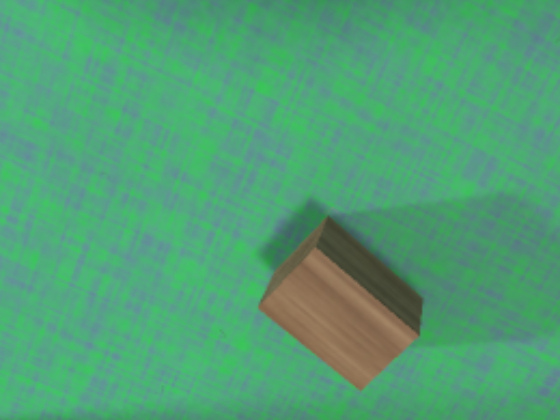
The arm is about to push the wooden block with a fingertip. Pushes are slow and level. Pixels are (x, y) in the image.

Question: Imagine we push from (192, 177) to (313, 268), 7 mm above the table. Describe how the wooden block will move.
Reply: It slides along with almost no turn.
